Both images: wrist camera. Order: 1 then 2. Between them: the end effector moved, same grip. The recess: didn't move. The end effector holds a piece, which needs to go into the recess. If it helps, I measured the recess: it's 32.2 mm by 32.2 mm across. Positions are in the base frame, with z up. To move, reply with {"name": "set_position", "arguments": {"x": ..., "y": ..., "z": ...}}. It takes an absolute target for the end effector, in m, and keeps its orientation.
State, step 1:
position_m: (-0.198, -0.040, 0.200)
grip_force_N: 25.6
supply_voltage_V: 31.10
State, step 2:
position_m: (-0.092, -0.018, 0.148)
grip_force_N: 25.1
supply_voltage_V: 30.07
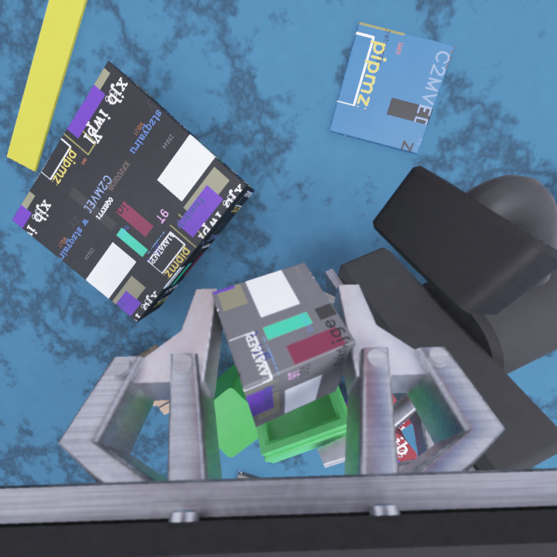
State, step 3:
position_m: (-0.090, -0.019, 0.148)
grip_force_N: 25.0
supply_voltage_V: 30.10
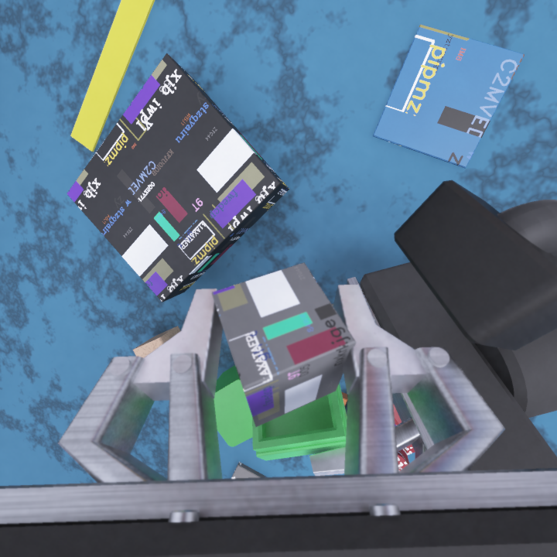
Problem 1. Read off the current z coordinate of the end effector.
0.148

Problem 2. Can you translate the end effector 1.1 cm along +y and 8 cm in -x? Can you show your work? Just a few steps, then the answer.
Now at (-0.090, -0.019, 0.148)
Move by (-0.080, 0.011, 0.000)
x: -0.090 - 0.080 = -0.170
y: -0.019 + 0.011 = -0.008
z: 0.148 + 0.000 = 0.148
So: {"name": "set_position", "arguments": {"x": -0.170, "y": -0.008, "z": 0.148}}

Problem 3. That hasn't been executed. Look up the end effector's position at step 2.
(-0.092, -0.018, 0.148)
